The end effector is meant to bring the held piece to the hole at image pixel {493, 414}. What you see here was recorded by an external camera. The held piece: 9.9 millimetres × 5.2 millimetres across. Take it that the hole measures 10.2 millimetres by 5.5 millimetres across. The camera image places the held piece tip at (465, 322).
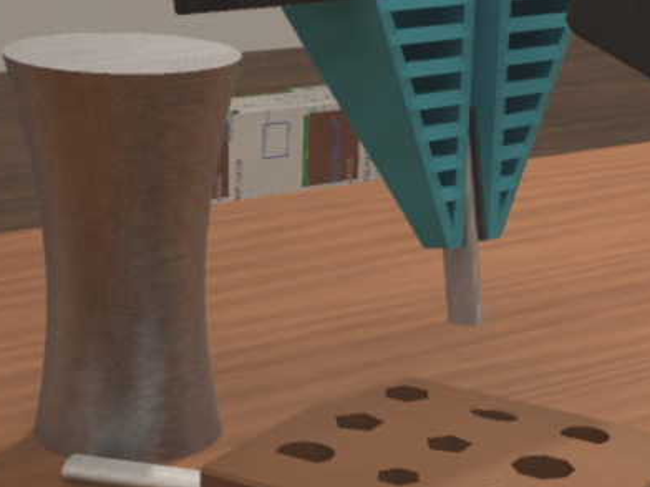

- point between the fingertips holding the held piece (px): (462, 242)
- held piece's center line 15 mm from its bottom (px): (460, 256)
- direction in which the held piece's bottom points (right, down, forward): [0.08, 0.96, 0.26]
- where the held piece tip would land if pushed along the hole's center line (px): (463, 359)
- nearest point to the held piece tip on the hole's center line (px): (496, 374)

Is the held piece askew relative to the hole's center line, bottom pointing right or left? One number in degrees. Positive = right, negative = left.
8

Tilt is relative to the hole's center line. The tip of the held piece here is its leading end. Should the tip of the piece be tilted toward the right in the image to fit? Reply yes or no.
no

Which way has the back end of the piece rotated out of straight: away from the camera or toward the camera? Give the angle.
Away from the camera, 6°

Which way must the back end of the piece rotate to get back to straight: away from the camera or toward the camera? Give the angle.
Toward the camera, 6°

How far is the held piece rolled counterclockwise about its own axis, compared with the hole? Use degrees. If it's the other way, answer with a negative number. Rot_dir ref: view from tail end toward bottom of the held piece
-17

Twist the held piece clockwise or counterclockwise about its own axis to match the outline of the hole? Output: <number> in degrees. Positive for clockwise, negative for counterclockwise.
-17

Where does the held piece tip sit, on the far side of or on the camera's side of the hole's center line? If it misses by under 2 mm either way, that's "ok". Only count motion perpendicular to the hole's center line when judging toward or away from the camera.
far side

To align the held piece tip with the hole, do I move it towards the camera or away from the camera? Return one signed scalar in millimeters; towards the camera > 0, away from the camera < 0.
33.6
